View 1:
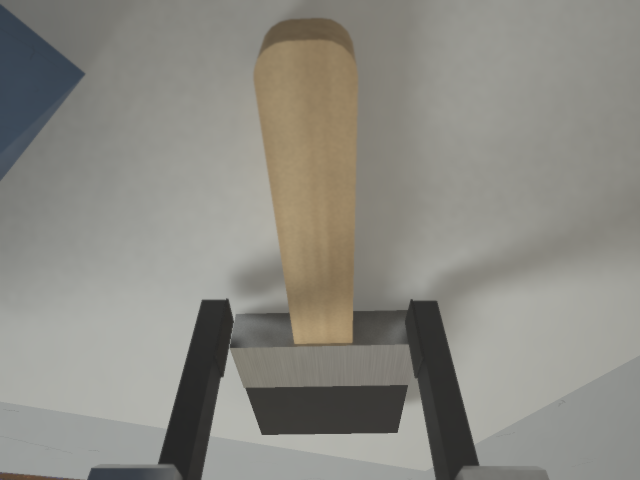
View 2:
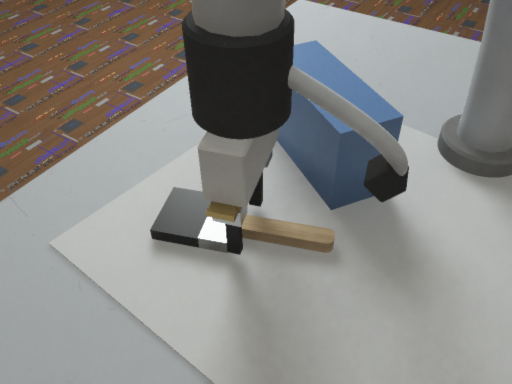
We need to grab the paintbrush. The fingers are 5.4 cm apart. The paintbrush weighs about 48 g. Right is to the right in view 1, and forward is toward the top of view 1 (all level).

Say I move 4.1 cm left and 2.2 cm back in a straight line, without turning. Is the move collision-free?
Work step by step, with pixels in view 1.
Path of the gripper's tip: [319, 310] to [198, 348]
Height above the table: 0.6 cm to 0.6 cm
After 0.4 cm, a finger hits the paintbrush at [414, 327].
Answer: No
